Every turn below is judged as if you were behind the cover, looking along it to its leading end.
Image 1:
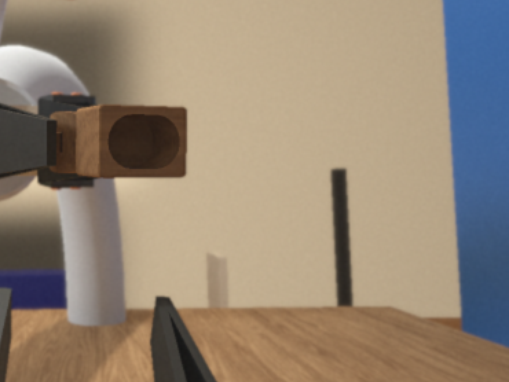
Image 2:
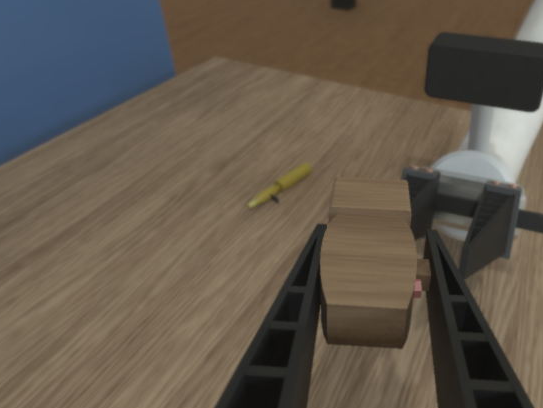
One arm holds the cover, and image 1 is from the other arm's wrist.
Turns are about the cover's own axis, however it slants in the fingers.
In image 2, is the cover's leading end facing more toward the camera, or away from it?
away
